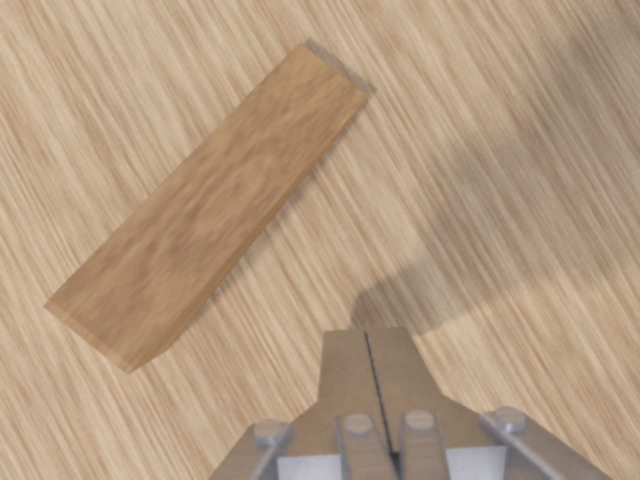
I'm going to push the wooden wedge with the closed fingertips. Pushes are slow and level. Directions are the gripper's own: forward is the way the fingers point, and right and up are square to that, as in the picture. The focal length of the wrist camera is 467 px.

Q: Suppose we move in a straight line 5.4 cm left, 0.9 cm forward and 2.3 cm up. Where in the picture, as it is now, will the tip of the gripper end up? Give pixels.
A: (142, 256)

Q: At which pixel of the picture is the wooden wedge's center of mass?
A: (199, 228)

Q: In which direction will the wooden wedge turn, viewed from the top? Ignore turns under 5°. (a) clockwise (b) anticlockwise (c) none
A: a

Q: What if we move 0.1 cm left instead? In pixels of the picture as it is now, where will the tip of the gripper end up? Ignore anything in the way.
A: (359, 345)
